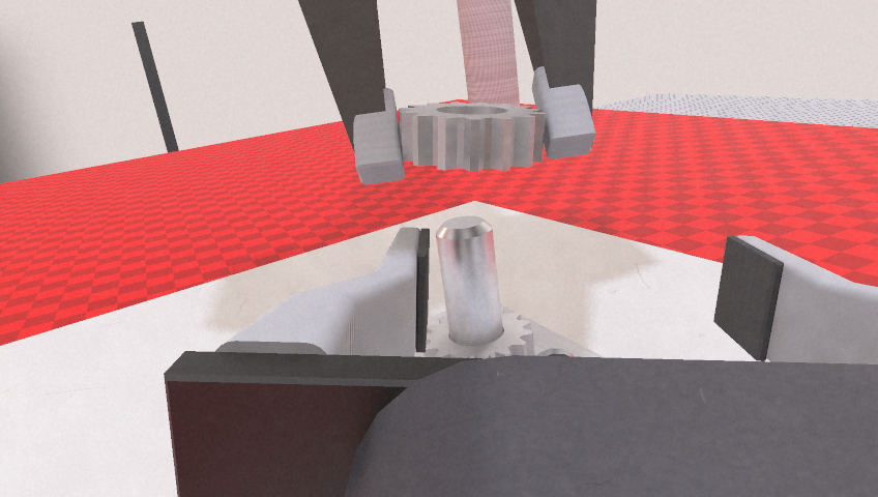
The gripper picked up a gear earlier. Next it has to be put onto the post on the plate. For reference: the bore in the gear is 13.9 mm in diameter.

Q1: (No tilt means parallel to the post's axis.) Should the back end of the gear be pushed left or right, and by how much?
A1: Left, 8°
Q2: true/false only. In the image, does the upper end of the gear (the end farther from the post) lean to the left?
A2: false
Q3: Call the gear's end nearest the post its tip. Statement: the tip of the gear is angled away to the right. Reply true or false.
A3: false
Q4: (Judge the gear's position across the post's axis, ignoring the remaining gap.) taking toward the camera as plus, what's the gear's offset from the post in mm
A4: +17.4 mm
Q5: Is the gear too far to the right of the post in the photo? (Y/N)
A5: Y
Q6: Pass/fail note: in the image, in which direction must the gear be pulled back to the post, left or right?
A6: Left
